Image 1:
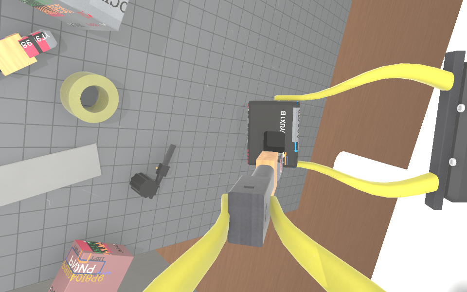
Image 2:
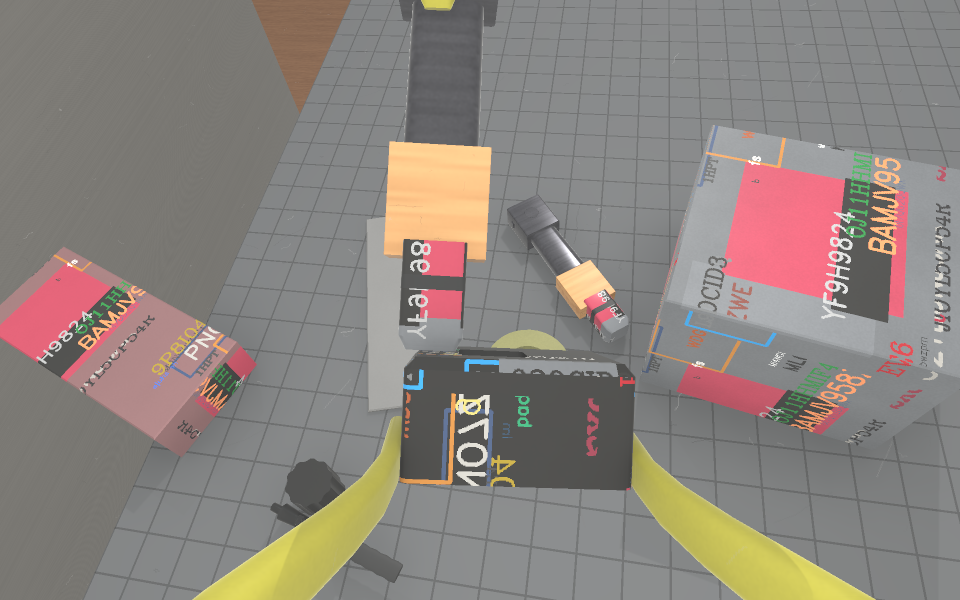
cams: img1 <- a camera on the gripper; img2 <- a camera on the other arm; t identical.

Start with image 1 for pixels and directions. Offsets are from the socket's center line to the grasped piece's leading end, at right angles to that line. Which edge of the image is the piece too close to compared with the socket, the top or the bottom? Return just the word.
bottom
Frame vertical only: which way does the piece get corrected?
Toward the top
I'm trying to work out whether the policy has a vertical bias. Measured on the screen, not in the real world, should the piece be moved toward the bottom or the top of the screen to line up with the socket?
Top
